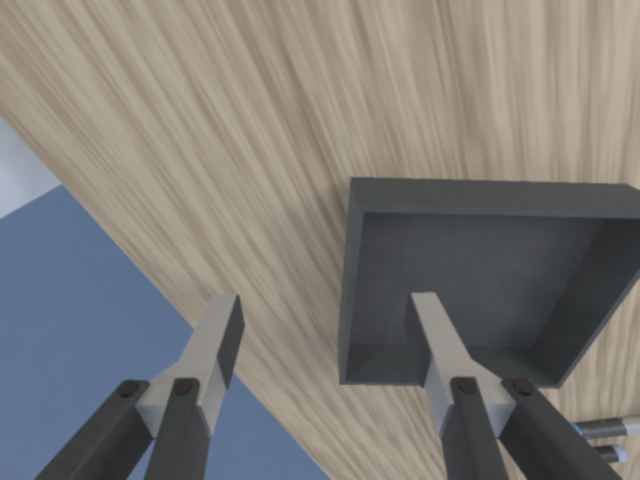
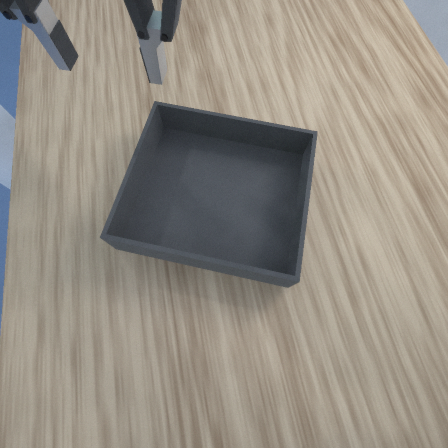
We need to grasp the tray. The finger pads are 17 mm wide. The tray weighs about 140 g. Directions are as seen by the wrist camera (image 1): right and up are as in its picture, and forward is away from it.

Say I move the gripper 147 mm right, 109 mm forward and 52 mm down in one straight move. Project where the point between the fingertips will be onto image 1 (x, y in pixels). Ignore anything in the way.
(522, 347)

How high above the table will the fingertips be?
22 mm

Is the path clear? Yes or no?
No

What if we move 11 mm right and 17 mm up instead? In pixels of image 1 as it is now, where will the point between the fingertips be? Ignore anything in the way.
(352, 267)

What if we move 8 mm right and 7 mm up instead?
(344, 292)
